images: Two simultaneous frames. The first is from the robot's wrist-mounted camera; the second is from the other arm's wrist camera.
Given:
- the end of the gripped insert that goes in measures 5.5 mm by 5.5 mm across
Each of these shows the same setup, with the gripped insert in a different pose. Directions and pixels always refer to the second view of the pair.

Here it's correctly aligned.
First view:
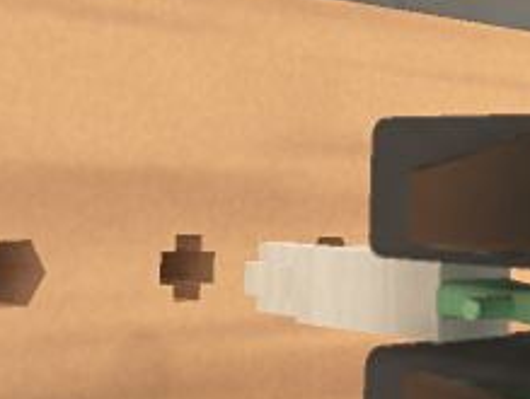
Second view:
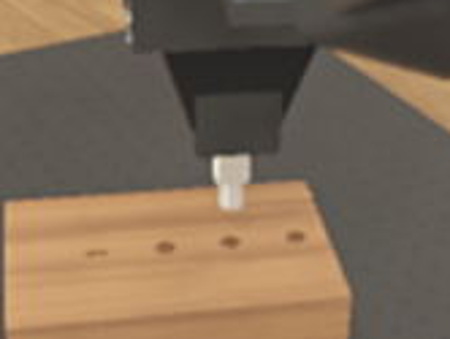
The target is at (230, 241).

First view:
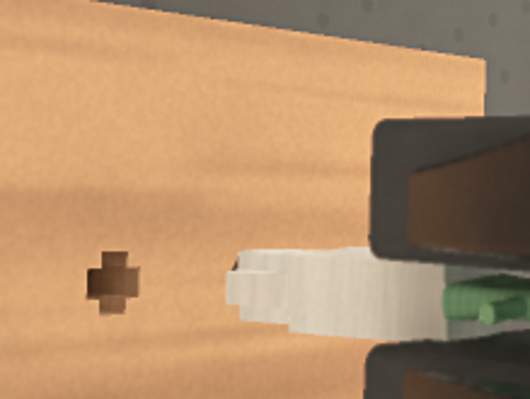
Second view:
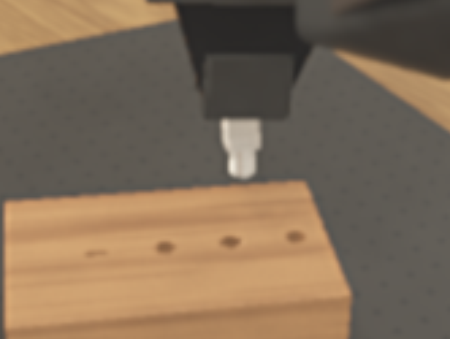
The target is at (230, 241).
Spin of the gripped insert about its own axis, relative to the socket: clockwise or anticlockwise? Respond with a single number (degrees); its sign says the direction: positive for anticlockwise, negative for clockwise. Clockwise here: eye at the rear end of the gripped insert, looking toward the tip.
4
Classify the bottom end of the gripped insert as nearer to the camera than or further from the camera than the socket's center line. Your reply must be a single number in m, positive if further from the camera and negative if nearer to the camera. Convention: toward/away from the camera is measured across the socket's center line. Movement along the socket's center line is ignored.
-0.001
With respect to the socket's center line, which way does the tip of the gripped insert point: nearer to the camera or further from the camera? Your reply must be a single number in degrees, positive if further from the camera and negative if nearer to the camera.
2
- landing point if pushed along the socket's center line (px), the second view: (241, 244)

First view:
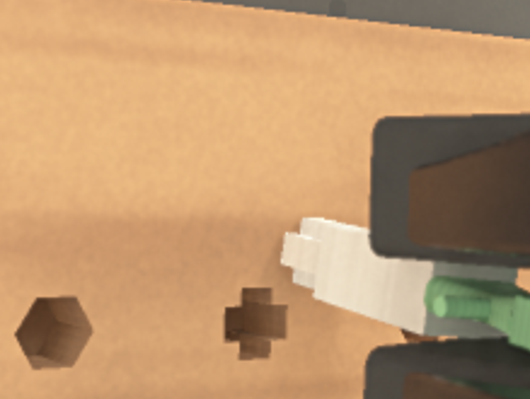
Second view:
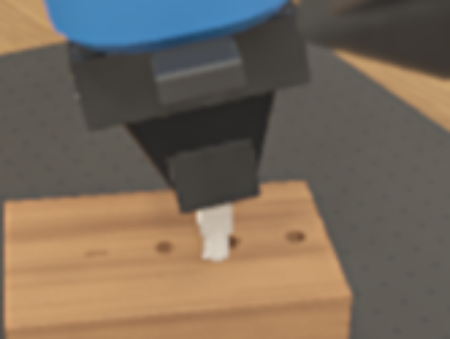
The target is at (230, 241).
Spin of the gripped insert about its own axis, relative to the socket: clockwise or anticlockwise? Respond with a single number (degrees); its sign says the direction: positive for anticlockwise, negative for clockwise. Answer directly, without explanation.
-5
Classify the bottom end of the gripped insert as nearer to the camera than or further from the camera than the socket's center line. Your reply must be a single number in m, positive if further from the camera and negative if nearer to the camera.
-0.007
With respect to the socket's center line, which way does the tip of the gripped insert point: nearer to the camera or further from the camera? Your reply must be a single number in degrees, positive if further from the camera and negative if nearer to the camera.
-5
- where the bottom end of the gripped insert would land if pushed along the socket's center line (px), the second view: (216, 256)

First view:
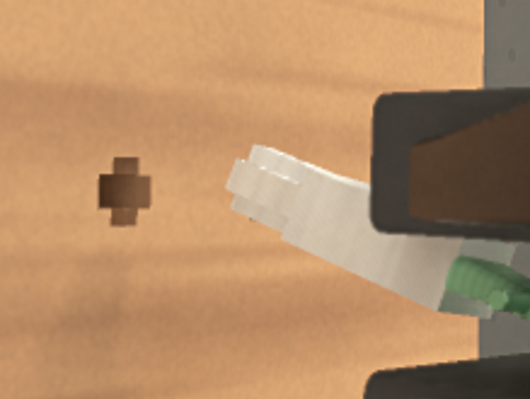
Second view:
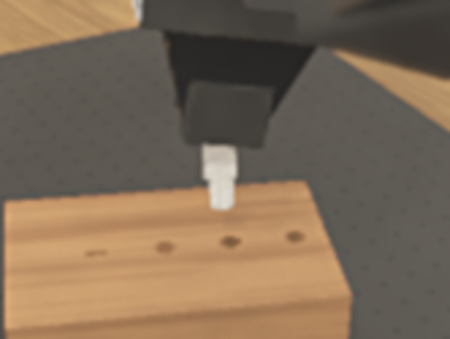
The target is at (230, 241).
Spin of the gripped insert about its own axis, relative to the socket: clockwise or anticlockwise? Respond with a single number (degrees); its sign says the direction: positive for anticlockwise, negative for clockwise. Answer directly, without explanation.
-9
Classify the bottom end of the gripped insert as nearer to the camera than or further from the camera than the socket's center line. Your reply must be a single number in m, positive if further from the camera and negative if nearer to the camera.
-0.002
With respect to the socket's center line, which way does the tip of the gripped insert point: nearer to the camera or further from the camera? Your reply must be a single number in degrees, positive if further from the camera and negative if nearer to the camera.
-17
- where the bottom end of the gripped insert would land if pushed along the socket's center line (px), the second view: (222, 245)

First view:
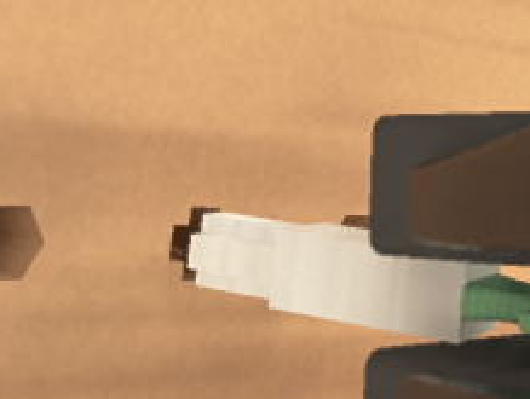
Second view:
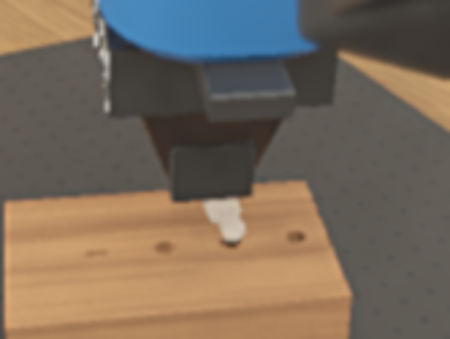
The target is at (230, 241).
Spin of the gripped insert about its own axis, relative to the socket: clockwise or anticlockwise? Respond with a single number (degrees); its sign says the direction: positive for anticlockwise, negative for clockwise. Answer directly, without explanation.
1
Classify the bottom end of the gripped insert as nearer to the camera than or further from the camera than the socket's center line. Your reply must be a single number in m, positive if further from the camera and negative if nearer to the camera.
0.000
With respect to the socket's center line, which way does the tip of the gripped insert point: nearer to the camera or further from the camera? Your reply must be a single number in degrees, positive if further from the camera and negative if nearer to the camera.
4
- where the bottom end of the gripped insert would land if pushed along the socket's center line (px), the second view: (235, 241)
